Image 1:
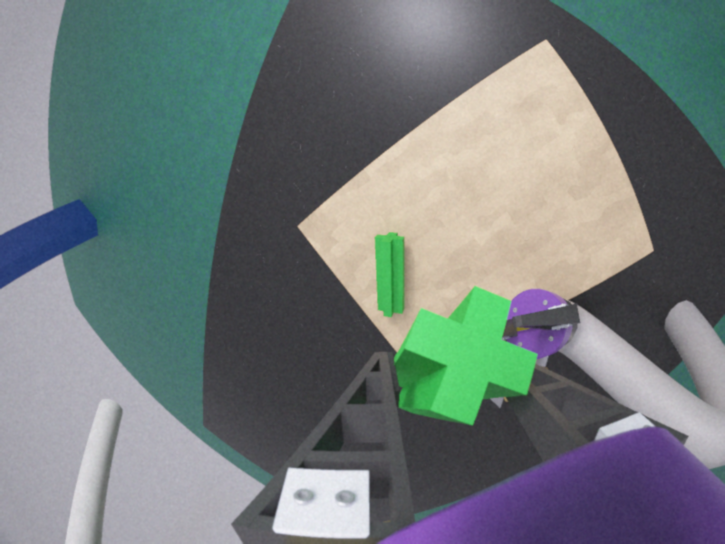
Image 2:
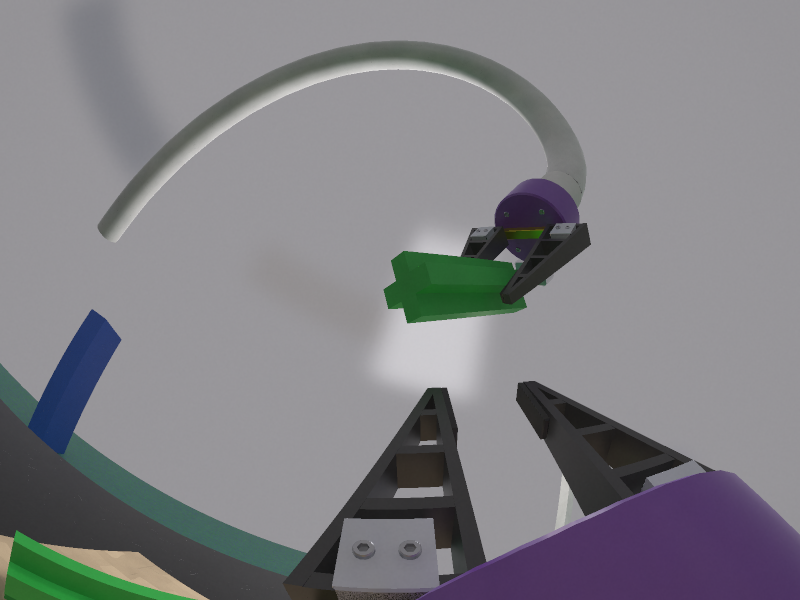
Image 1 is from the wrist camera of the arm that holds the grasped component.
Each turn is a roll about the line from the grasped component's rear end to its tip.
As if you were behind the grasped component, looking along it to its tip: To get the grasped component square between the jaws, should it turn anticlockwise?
Yes
